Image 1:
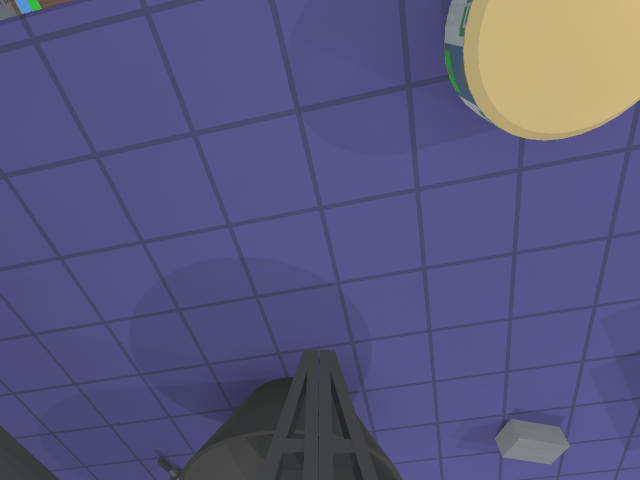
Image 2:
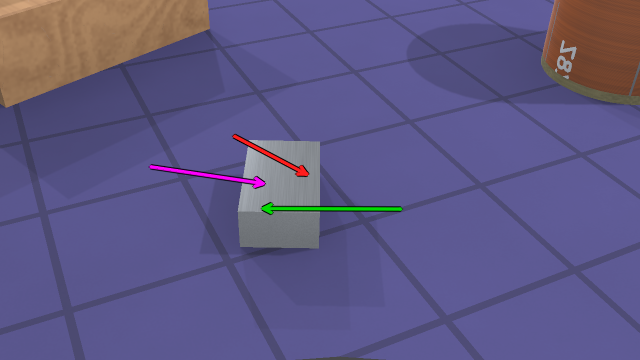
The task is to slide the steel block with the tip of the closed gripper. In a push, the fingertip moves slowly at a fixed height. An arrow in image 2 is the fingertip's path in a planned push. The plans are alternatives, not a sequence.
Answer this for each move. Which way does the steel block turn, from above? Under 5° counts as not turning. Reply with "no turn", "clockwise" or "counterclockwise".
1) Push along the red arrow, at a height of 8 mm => clockwise
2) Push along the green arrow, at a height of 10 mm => clockwise
